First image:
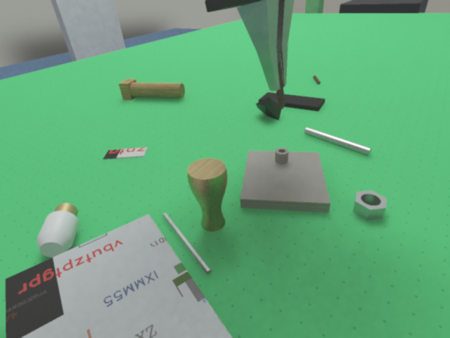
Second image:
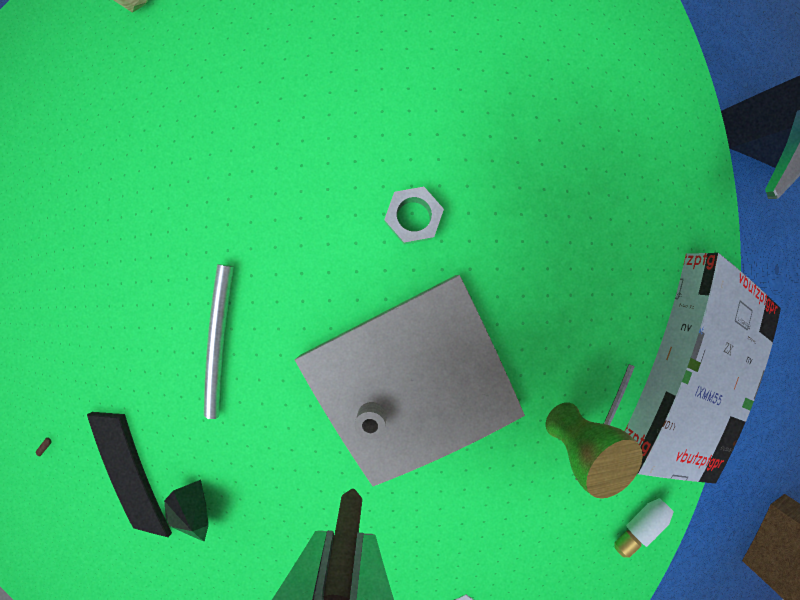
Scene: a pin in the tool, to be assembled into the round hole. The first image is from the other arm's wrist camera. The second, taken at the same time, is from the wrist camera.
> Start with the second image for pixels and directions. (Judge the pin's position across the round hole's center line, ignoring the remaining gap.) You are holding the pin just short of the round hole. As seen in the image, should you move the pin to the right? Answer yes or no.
Yes
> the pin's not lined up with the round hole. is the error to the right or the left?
to the left
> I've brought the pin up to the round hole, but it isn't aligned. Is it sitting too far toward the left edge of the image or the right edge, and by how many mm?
The left edge, 1.2 mm
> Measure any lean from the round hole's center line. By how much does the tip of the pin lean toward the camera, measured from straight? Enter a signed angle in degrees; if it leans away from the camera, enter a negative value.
11°
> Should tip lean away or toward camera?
away
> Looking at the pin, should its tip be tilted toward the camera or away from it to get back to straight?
away
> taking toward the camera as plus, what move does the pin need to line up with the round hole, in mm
+3.0 mm
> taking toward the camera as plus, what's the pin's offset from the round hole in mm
-3.0 mm
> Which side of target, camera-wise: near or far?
Far.
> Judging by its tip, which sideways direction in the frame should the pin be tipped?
Right
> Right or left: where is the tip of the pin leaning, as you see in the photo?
left
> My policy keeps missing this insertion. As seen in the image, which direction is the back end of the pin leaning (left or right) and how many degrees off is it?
Right, 2 degrees
